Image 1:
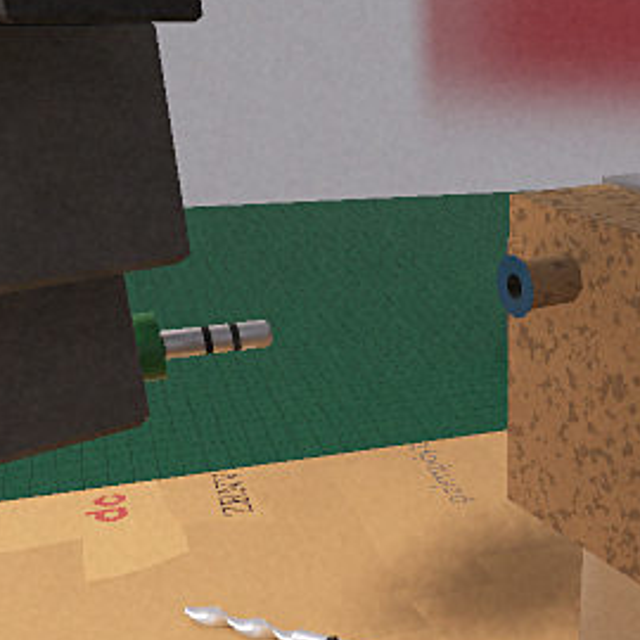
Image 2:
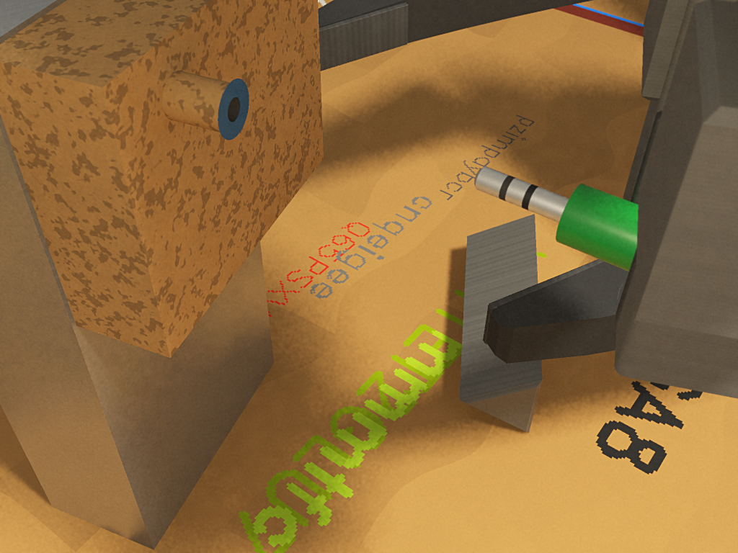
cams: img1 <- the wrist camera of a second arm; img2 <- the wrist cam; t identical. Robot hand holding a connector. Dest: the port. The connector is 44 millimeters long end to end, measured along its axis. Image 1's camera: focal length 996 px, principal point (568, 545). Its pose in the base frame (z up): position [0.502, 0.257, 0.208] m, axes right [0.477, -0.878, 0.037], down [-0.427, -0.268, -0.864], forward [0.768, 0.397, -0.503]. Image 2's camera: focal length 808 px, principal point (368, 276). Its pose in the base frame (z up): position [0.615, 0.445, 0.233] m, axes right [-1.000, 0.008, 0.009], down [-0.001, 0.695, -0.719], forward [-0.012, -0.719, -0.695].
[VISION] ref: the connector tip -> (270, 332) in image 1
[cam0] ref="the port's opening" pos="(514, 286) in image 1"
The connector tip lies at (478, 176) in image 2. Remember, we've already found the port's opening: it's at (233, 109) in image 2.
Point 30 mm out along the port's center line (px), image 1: (339, 318)
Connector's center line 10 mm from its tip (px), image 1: (192, 341)
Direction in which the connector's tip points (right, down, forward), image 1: [0.89, -0.21, 0.41]
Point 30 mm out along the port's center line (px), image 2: (416, 153)
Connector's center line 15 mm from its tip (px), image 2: (576, 215)
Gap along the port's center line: 40 mm
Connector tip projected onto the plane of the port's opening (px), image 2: (231, 115)
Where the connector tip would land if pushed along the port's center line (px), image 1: (510, 288)
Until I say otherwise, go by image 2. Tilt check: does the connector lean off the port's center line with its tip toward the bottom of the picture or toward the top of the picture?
Up
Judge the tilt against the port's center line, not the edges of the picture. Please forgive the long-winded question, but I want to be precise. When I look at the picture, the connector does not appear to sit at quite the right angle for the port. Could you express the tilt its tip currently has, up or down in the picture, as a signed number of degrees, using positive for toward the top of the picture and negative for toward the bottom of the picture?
+7°
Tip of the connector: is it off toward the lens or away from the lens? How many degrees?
Away from the lens, 9°
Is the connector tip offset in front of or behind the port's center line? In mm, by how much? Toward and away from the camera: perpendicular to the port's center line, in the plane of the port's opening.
0 mm
